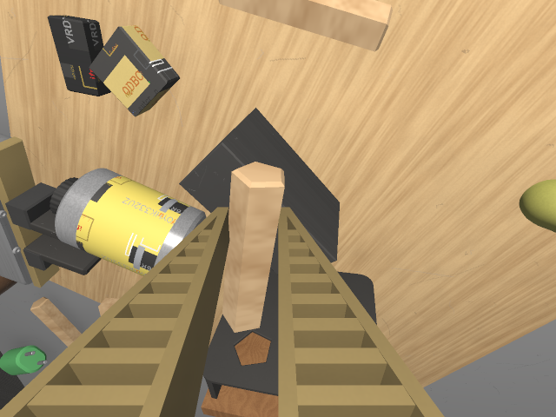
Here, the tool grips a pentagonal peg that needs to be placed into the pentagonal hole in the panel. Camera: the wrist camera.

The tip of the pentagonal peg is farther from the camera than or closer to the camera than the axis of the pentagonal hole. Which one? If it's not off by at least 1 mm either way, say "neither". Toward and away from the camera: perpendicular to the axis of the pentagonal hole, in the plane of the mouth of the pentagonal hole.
closer
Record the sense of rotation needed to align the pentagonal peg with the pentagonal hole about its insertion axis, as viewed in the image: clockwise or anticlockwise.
clockwise
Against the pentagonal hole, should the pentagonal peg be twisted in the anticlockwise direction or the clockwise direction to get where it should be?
clockwise
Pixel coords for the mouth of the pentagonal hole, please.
(252, 347)
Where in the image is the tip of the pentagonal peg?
(243, 317)
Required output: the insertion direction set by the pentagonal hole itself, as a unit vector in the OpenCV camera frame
[0.04, 0.84, 0.55]
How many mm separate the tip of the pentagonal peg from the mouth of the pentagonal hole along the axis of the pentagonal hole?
37.7 mm
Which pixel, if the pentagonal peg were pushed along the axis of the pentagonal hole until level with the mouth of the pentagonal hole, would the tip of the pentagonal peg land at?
(251, 366)
